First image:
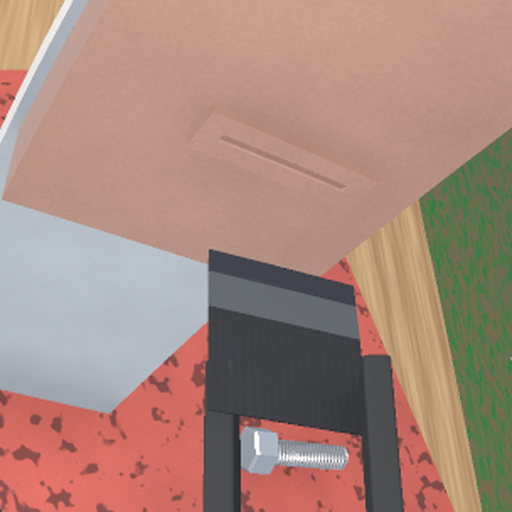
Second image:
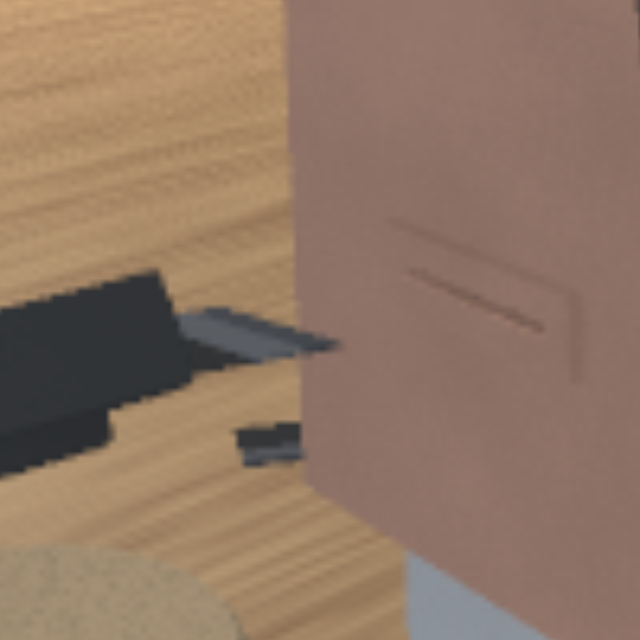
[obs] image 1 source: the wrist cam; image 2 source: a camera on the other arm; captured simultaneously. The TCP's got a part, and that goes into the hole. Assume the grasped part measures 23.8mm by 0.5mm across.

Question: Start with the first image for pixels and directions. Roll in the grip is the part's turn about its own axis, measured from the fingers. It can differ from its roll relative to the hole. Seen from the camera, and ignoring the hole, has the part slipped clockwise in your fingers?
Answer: Yes

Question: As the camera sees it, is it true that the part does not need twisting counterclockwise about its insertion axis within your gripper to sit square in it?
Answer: No

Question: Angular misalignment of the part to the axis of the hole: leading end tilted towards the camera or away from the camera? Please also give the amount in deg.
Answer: 5 degrees away

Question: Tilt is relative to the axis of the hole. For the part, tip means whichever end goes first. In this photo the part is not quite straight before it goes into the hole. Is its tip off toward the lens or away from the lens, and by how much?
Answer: Away from the lens, 5°

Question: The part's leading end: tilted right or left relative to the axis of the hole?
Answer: left

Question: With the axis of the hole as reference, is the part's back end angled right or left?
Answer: right

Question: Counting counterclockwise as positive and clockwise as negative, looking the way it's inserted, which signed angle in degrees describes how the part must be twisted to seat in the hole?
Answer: -7°

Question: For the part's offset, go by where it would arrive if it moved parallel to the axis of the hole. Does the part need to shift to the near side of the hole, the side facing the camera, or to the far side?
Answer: far

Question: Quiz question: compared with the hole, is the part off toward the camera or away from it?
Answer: Toward it
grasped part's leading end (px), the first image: [283, 268]
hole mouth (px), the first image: [285, 164]
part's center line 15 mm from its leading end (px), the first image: [288, 353]
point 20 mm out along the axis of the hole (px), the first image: [286, 262]
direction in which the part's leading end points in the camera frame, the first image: [-0.11, -0.86, 0.50]
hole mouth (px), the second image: [469, 299]
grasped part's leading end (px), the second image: [278, 325]
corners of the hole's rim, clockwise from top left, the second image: [403, 265], [541, 325], [541, 336], [403, 275]
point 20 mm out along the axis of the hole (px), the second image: [315, 344]
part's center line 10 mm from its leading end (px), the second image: [192, 341]
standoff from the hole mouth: 23 mm
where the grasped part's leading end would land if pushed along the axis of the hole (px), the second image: [458, 274]
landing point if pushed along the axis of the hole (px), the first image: [283, 152]
